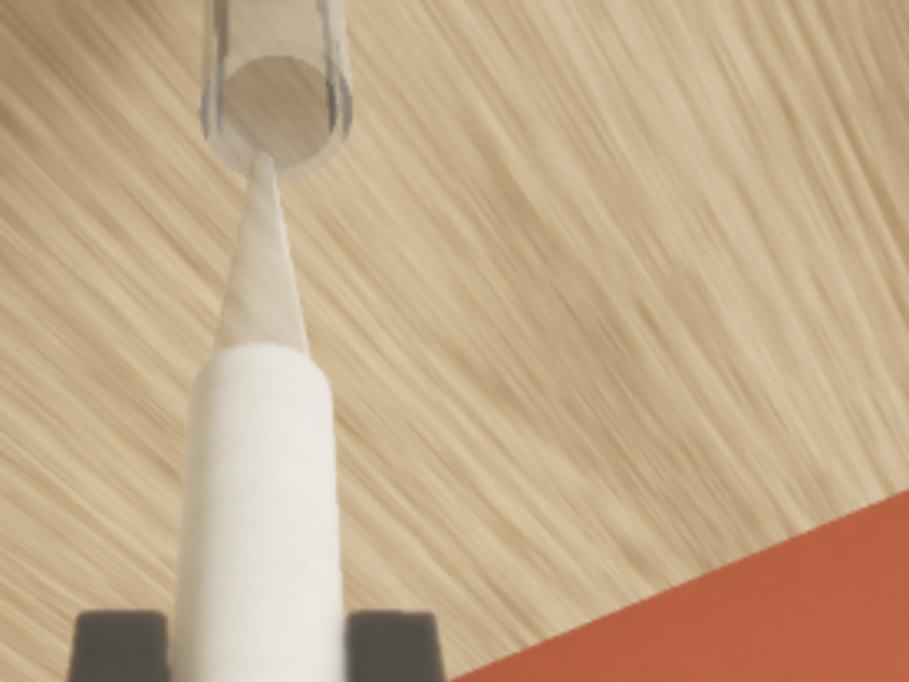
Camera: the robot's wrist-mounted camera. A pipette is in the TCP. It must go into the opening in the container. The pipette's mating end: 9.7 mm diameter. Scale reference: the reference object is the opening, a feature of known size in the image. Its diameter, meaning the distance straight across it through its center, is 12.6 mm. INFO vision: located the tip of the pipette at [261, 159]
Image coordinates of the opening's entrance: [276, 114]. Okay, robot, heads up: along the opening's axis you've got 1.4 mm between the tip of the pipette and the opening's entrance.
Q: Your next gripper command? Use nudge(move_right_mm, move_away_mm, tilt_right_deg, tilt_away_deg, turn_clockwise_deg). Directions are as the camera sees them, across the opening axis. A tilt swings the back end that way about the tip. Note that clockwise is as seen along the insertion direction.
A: nudge(1.6, -4.2, 1, 3, 0)
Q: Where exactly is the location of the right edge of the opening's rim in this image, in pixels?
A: [337, 112]
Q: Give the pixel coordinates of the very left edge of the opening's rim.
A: [215, 116]
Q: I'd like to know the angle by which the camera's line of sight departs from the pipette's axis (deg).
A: 28.4
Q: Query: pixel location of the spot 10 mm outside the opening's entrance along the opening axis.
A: [277, 169]
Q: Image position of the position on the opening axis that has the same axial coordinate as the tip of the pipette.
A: [276, 121]
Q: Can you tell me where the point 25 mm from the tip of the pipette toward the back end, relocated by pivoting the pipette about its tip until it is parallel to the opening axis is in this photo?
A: [263, 310]
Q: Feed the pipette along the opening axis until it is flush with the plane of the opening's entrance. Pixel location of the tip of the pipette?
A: [261, 152]
